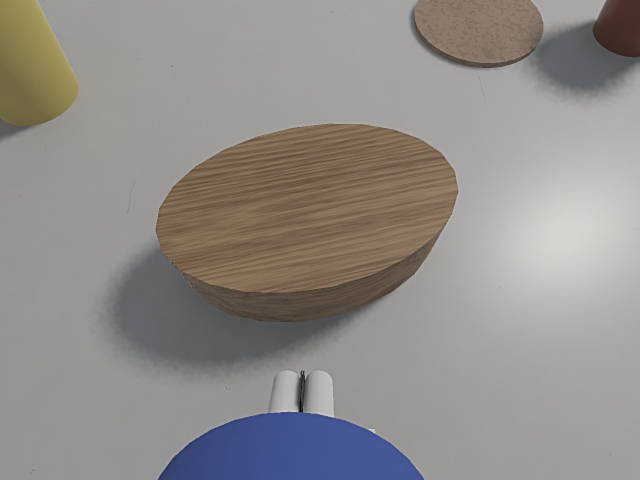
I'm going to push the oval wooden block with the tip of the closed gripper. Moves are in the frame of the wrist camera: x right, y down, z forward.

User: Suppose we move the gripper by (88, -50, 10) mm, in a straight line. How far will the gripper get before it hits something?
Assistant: All the way

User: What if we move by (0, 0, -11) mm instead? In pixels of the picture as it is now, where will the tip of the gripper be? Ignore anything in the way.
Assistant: (301, 401)

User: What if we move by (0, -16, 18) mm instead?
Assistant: (304, 335)

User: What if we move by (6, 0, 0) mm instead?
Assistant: (320, 389)

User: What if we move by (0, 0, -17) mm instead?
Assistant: (300, 408)
